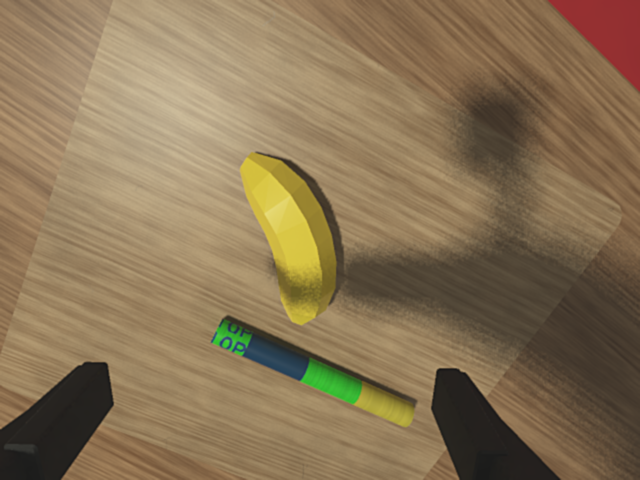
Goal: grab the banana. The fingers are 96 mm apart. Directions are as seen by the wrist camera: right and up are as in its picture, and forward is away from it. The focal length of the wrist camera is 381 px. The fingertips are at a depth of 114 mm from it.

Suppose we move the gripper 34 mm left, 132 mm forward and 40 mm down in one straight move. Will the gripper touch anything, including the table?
Yes.

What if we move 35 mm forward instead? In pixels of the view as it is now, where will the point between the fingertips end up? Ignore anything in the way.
(284, 352)

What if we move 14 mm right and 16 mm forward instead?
(320, 368)
